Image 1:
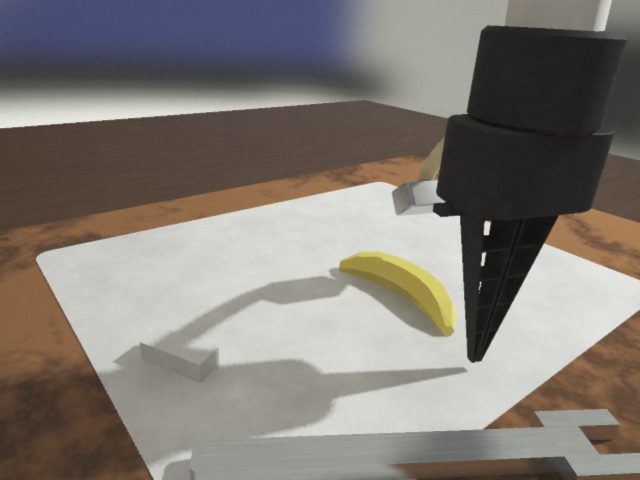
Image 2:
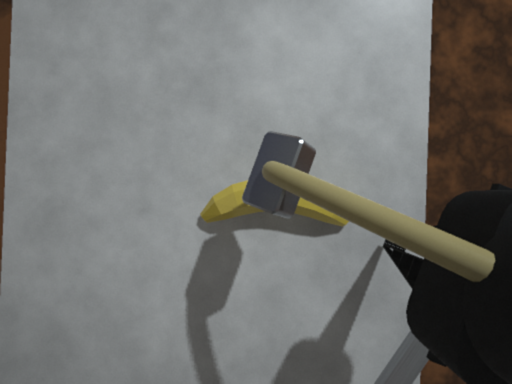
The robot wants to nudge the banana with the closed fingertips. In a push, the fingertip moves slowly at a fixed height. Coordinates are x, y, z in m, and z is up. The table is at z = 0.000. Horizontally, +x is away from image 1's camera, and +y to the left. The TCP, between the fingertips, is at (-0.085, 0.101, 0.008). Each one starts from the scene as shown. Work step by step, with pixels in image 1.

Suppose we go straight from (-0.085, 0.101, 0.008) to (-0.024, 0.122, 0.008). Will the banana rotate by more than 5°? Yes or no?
Center of mass: (403, 281)
Path: (474, 359) to (428, 312)
The line of the push goes through the center of mass.
That leaves almost no lever to turn it.
Answer: No

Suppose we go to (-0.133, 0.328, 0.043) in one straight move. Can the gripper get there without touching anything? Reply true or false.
Path of the gripper's tip: (474, 359) to (136, 348)
Height above the table: 0.008 m to 0.043 m
Nothing is in the way.
Answer: true
